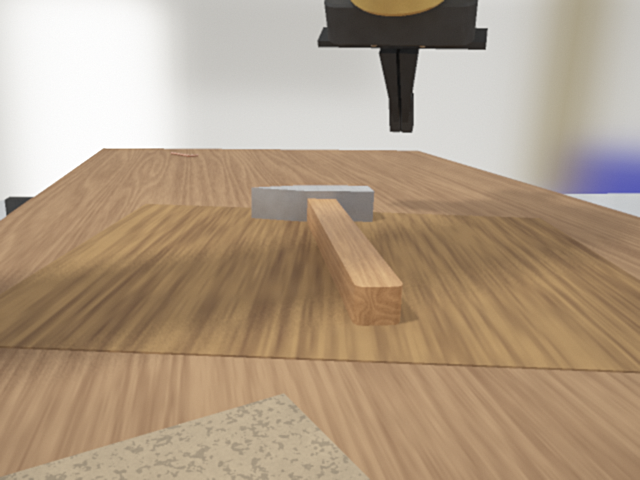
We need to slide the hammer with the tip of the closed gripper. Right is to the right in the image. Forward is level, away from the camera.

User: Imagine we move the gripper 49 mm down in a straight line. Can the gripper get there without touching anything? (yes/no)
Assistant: yes
